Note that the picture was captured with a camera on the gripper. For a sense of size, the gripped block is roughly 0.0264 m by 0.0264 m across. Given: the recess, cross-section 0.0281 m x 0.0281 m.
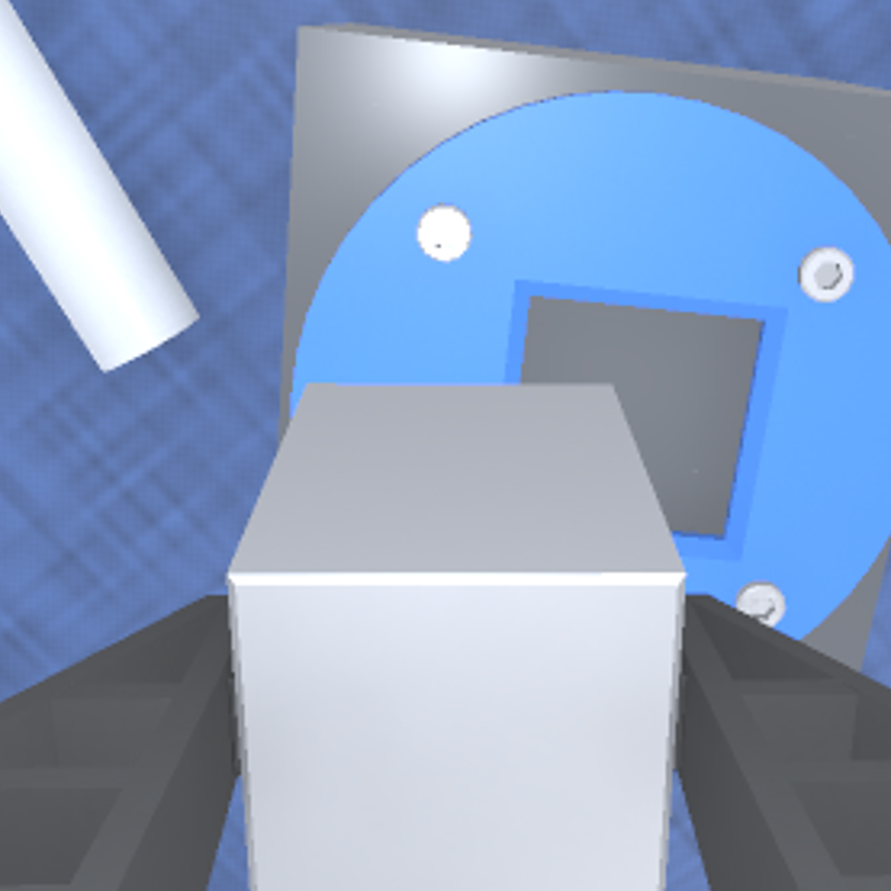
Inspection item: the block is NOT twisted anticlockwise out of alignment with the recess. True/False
False
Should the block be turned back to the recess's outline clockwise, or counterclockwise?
clockwise
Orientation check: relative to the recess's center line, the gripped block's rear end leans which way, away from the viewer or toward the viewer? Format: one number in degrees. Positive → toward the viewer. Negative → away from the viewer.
0
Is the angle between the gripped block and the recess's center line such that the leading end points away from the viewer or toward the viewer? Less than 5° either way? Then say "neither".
neither
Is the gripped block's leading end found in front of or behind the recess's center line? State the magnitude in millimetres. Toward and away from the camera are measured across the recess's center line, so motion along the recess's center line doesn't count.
In front, 7 mm
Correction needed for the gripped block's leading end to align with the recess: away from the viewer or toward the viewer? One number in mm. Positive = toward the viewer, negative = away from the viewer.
-7
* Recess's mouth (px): [632, 426]
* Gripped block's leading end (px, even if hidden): [460, 524]
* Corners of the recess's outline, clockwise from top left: [530, 298], [769, 323], [727, 545], [503, 524]
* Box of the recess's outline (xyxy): [503, 298, 769, 545]
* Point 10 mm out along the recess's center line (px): [643, 452]
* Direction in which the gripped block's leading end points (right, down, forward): [-0.03, -0.38, 0.92]
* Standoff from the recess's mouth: 41 mm
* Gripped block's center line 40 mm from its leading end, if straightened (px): [458, 749]
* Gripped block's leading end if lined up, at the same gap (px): [684, 552]
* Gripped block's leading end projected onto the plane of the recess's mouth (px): [460, 403]
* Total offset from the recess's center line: 21 mm
